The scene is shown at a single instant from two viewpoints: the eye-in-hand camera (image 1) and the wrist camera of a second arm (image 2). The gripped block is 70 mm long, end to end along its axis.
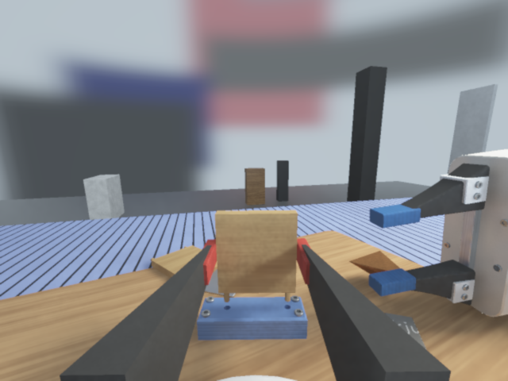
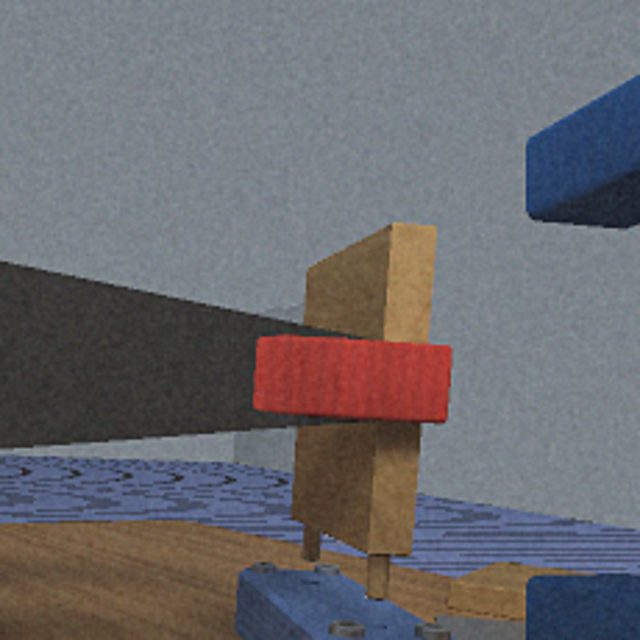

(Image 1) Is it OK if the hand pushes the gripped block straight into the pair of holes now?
Yes. It's lined up and straight, so slide it straight in.
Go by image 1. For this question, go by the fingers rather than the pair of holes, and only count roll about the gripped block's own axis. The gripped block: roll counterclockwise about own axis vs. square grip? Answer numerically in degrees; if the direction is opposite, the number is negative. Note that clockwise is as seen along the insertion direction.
0.0
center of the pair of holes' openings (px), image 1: (257, 307)
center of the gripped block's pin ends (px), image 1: (257, 301)
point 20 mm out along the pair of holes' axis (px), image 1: (257, 283)
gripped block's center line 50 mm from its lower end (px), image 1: (256, 238)
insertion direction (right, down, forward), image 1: [0.01, 0.98, 0.21]
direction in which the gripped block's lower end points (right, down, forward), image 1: [0.01, 0.98, 0.21]
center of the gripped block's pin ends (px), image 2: (339, 577)
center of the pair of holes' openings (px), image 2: (338, 602)
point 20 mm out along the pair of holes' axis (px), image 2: (344, 510)
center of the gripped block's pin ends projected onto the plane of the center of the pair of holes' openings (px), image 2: (338, 602)
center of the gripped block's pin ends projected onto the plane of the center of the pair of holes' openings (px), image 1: (257, 307)
